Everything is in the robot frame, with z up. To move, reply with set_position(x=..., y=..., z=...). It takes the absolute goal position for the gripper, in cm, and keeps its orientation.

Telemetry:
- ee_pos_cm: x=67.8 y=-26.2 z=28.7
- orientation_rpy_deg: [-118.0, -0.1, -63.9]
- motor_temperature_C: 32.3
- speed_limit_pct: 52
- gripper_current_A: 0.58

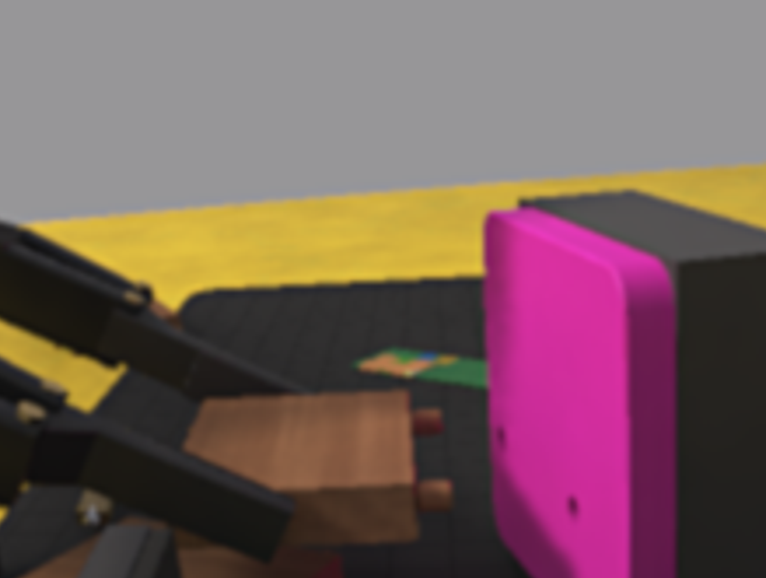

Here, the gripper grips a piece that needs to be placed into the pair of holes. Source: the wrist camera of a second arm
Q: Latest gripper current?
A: 0.58 A
